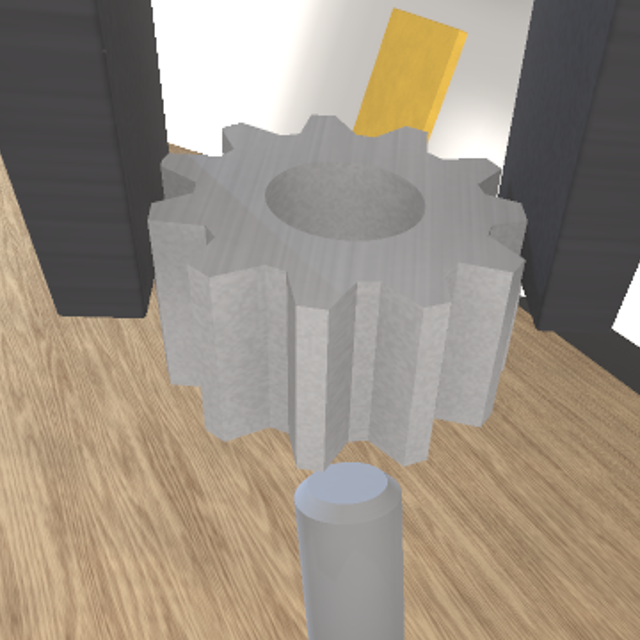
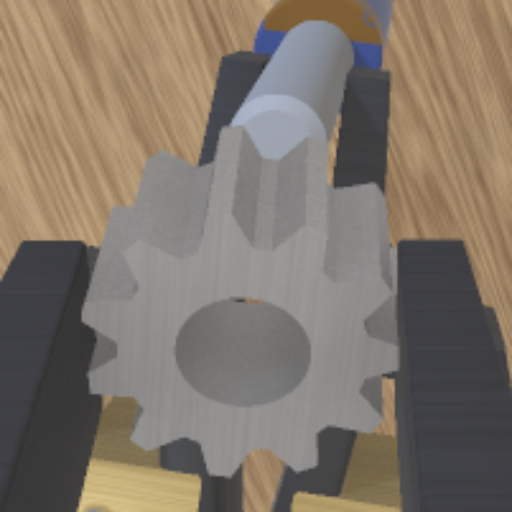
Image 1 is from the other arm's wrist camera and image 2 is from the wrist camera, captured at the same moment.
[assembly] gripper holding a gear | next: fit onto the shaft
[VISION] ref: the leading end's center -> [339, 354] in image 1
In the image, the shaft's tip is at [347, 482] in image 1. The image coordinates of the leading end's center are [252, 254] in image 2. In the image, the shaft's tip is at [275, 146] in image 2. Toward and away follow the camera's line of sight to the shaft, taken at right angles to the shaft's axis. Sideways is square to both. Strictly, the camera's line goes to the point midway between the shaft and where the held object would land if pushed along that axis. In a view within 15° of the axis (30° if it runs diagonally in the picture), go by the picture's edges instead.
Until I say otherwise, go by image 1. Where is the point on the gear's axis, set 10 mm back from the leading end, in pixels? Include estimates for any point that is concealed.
[344, 243]
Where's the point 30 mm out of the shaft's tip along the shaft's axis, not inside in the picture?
[327, 152]
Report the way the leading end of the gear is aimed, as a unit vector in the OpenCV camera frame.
[-0.11, 0.68, 0.73]
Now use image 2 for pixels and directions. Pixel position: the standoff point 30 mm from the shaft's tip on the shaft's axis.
[226, 253]
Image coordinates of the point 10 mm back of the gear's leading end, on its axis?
[245, 325]
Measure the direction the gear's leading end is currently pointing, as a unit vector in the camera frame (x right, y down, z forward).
[0.01, -0.42, 0.91]
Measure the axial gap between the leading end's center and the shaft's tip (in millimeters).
15.6
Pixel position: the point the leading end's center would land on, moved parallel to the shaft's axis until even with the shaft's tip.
[274, 199]
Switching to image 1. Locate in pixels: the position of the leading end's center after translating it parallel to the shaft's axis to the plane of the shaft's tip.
[349, 514]
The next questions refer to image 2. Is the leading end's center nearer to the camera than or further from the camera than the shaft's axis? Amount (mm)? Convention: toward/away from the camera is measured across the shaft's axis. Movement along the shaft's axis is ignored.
5.2 mm further
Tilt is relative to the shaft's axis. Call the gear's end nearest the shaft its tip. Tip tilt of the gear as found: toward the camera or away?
As found, the tip is tilted 12° toward the camera.
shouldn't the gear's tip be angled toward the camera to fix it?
no
